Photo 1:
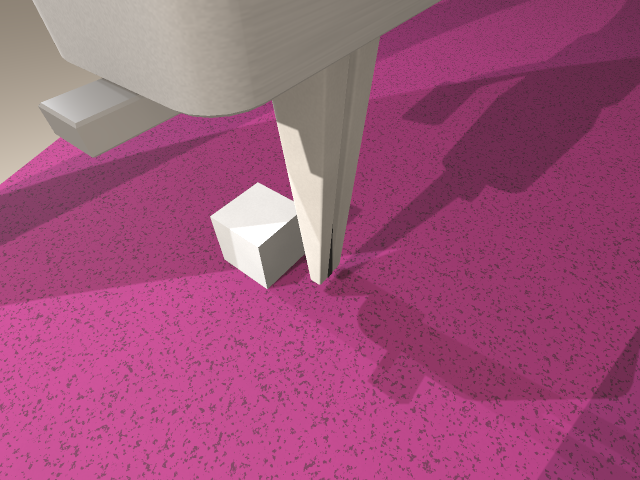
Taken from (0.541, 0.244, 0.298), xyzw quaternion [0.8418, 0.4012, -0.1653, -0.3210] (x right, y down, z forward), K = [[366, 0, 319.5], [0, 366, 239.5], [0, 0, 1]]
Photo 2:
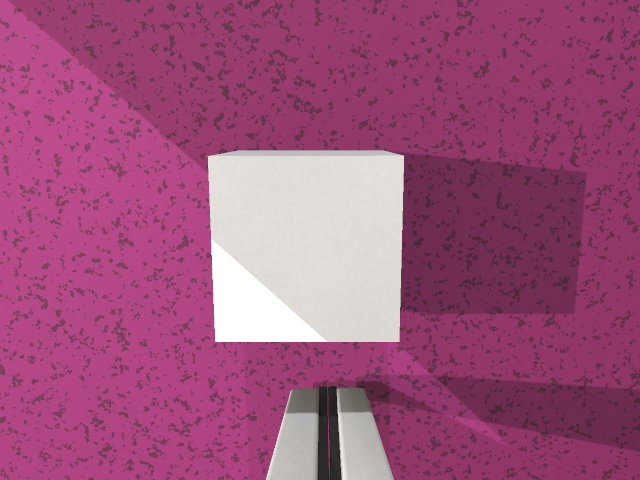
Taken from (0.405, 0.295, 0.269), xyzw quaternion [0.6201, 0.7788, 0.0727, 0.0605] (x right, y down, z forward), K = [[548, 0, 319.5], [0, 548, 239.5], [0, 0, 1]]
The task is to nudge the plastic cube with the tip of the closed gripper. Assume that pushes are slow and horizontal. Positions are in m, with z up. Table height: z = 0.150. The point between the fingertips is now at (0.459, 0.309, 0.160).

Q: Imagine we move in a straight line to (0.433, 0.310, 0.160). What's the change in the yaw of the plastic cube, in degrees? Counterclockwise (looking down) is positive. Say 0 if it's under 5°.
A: 10

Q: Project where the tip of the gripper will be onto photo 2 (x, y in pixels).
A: (361, 284)

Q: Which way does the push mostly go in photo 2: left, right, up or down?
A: up
